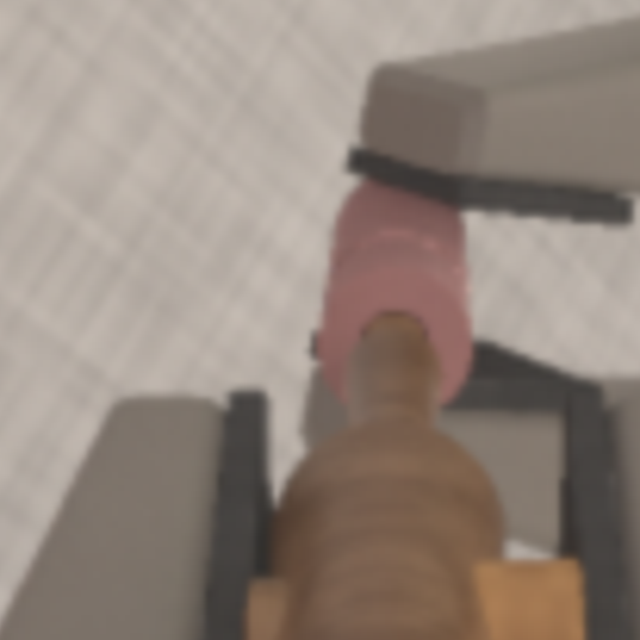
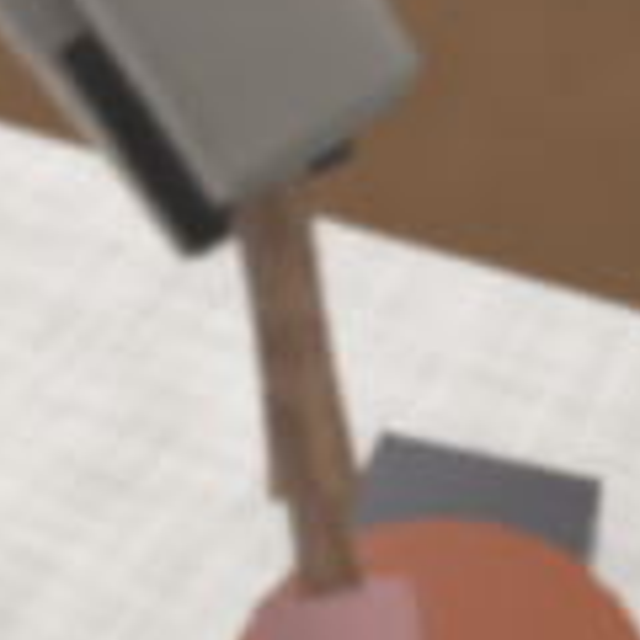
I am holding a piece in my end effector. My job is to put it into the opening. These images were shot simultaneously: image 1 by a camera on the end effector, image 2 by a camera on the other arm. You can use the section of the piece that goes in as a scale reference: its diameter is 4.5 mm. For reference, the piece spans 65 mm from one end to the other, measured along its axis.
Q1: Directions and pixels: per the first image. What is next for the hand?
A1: It's lined up and straight, so guide it straight in.
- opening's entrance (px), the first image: [394, 344]
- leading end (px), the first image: [394, 343]
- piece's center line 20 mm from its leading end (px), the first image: [391, 454]
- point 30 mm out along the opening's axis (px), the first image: [387, 526]
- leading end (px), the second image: [331, 589]
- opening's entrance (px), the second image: [329, 592]
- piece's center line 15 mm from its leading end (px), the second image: [297, 369]
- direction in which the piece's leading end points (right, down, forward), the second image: [0.16, 0.96, -0.21]
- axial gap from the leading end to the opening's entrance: 0.2 mm
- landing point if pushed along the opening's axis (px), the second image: [331, 592]
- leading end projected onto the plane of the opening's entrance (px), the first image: [394, 342]

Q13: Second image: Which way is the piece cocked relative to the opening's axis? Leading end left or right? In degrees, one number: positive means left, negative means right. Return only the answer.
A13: 0
